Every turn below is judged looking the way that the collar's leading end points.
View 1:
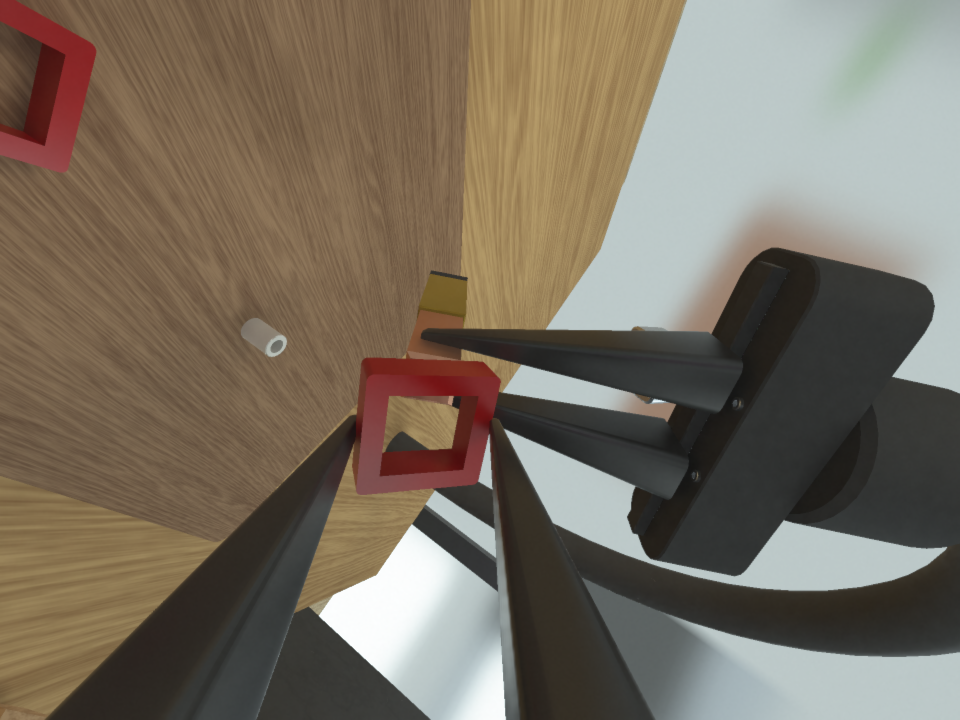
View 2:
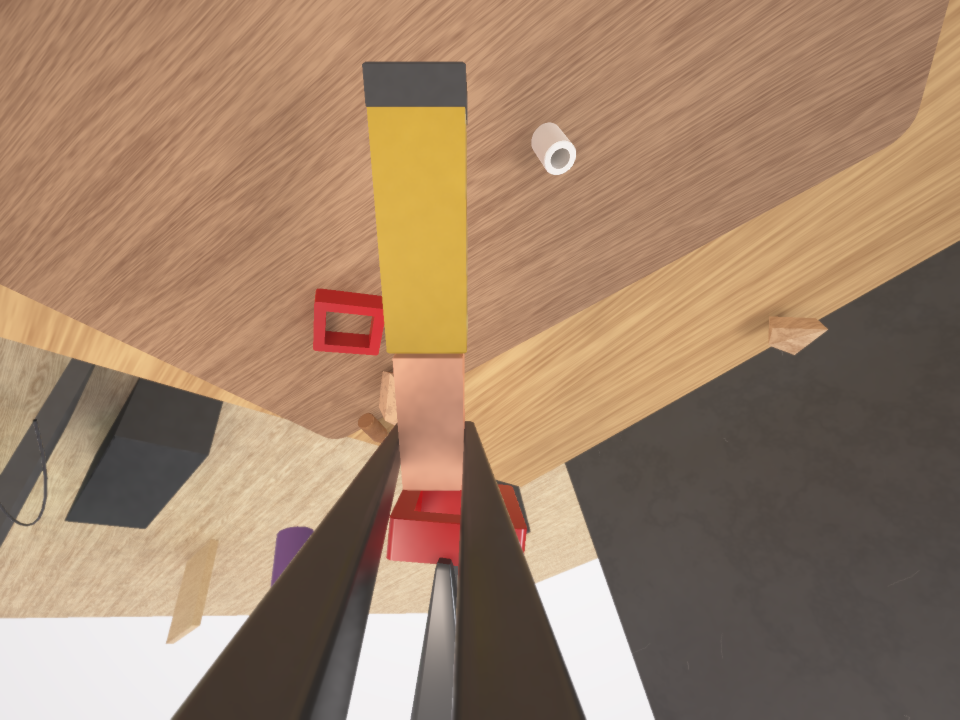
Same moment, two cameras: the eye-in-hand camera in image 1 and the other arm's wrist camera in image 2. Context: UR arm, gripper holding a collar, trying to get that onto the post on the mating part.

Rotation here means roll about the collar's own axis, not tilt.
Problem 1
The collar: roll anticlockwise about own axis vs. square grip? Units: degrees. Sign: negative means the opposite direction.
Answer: -9
